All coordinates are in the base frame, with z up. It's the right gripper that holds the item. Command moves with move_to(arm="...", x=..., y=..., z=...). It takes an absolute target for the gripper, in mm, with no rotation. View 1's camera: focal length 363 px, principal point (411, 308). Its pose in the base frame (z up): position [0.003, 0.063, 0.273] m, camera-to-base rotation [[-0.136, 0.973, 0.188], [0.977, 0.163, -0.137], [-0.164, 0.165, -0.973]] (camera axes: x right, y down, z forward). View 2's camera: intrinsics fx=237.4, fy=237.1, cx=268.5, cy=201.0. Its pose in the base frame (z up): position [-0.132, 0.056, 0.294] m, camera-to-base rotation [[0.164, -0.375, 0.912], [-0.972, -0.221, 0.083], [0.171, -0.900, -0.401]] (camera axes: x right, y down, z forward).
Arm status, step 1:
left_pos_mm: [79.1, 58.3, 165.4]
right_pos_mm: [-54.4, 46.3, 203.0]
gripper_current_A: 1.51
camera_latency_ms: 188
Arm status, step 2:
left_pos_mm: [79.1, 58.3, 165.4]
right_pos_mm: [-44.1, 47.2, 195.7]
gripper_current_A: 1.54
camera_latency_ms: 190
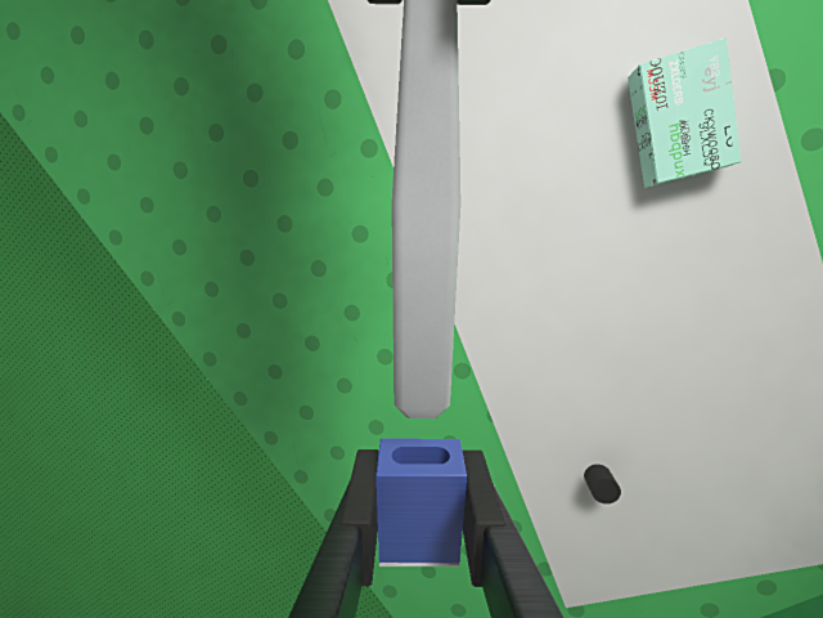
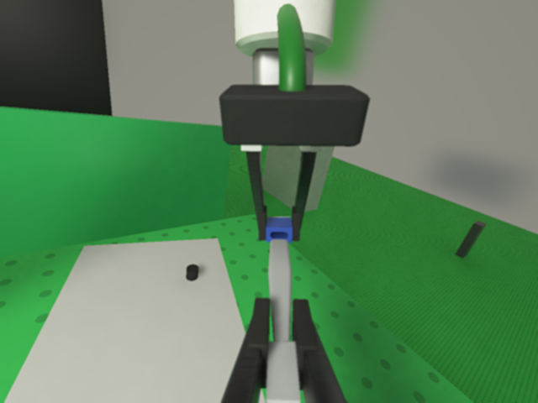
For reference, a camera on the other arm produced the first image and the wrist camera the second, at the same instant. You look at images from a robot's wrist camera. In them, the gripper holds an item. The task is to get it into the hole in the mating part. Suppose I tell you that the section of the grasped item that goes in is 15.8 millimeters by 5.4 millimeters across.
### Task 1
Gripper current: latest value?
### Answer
1.54 A

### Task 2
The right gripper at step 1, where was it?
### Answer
[-54.4, 46.3, 203.0]

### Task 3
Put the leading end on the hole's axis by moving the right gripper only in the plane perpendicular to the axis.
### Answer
move_to(arm="right", x=-44.1, y=47.2, z=195.7)
